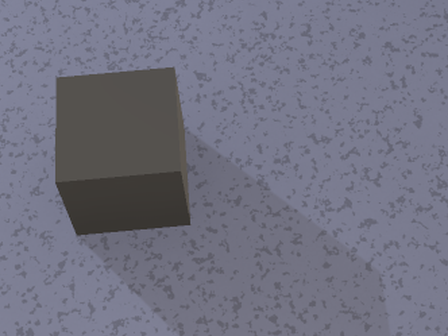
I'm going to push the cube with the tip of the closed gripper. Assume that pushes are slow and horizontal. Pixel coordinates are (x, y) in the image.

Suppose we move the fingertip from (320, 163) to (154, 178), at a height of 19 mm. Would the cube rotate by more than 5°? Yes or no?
Yes
